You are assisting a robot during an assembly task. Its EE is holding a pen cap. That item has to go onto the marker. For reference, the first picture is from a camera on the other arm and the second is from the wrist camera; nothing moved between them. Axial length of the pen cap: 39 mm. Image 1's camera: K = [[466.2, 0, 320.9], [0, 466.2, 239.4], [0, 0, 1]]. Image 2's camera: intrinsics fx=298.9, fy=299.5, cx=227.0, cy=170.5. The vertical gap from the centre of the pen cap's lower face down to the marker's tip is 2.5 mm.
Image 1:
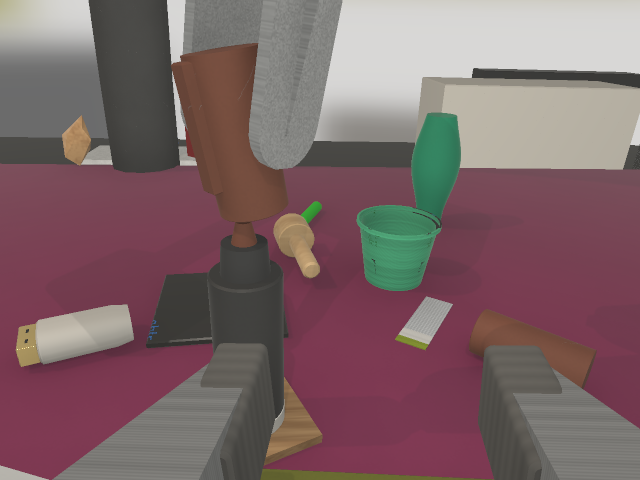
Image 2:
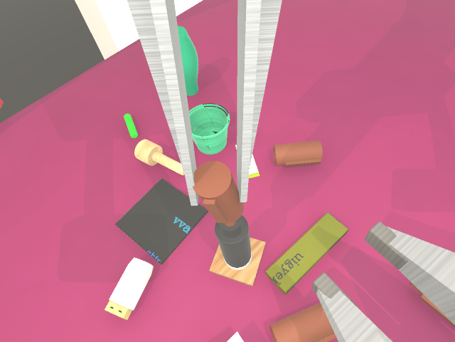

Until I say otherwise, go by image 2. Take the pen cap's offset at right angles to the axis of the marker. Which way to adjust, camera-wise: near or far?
Near.

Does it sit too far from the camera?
Yes.

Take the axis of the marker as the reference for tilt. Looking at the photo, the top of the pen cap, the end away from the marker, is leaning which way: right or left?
left

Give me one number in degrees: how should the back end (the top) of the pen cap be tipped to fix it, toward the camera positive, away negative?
-7°

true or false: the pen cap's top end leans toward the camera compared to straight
true
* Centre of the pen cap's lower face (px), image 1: (254, 208)
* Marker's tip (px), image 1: (243, 221)
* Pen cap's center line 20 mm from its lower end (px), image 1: (238, 133)
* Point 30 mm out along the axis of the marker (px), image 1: (238, 102)
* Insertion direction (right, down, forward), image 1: [-0.03, 0.91, 0.41]
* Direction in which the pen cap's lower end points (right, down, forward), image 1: [0.13, 0.88, 0.45]
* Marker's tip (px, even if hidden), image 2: (228, 216)
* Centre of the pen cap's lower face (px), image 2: (227, 207)
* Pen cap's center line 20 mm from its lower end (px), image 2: (220, 194)
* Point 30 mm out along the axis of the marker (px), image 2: (222, 188)
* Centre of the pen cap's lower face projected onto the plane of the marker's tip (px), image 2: (228, 209)
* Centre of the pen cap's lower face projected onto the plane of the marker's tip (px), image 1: (254, 216)
